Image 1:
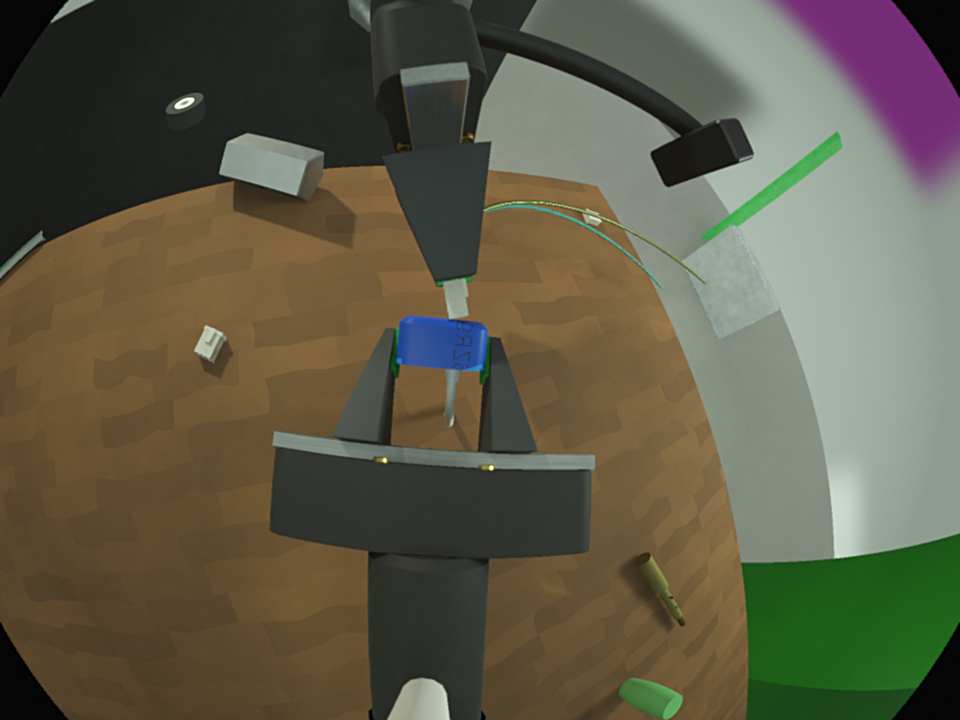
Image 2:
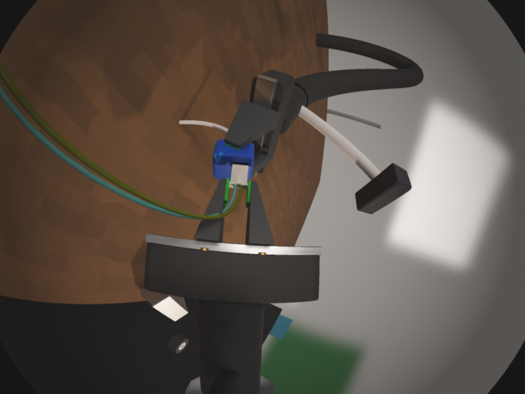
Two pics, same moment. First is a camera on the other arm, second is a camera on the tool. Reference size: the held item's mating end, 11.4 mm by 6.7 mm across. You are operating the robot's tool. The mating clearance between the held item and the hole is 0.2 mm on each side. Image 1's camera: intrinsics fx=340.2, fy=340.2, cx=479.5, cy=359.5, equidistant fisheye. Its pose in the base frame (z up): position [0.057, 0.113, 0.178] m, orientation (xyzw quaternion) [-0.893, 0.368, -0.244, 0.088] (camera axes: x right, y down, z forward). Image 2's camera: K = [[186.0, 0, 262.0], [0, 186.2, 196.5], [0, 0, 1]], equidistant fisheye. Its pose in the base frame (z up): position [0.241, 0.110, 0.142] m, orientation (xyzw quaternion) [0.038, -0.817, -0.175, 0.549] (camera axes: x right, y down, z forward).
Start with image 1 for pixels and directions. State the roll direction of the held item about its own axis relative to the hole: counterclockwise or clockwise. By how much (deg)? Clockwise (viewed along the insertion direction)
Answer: 0.6 degrees counterclockwise

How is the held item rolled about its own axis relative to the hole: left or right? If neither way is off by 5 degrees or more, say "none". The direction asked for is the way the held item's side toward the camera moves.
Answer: none

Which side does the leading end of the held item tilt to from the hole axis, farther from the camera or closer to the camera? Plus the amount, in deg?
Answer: 1.4 degrees closer

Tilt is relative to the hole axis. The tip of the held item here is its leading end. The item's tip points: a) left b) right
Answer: b
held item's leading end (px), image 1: (458, 318)
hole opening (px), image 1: (458, 321)
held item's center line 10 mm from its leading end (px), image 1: (453, 290)
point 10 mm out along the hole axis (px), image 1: (460, 293)
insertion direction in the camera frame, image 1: [-0.11, 0.98, 0.14]
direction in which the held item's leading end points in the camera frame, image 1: [0.16, 0.98, 0.13]
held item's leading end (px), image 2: (240, 166)
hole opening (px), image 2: (240, 165)
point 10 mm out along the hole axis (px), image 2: (239, 176)
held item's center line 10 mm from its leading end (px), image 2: (239, 179)
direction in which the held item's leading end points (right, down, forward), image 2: [0.04, -0.95, 0.32]
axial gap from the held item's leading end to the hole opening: 0.12 cm
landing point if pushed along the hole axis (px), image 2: (240, 165)
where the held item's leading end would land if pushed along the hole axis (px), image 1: (458, 321)
